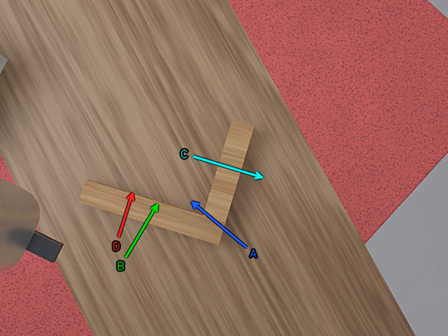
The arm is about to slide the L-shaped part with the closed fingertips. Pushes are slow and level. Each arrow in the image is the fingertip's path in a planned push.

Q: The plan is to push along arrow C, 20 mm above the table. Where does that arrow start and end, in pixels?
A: From (194, 156) to (261, 177)

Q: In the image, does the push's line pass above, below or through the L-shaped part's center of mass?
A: Above it

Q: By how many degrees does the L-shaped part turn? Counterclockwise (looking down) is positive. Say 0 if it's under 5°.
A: -24
